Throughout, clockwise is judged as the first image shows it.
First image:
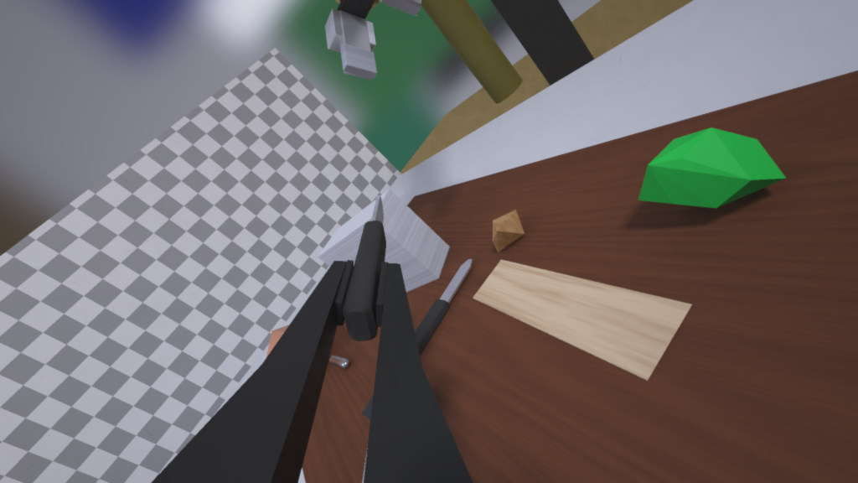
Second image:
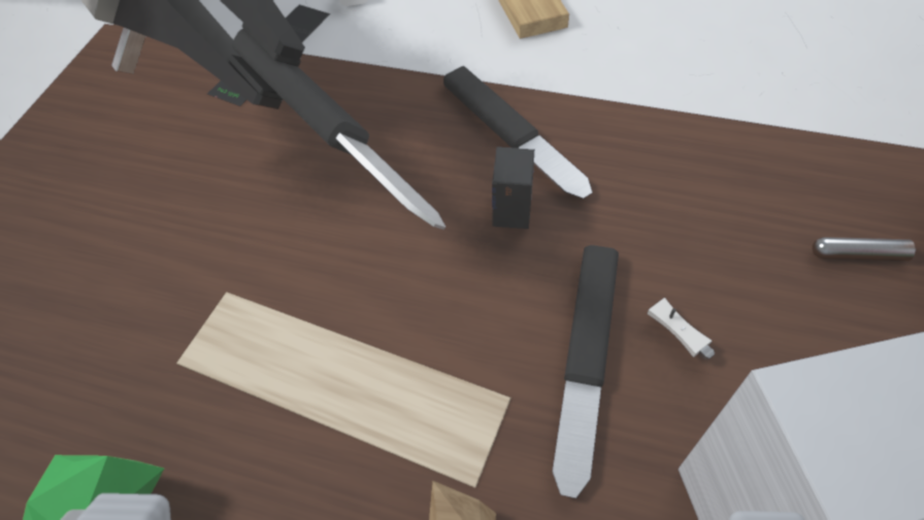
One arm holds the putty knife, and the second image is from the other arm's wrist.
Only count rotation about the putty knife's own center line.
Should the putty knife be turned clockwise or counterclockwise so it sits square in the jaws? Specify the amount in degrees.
11 deg clockwise
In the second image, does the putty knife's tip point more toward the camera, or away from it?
Toward
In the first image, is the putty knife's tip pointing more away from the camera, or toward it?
Away
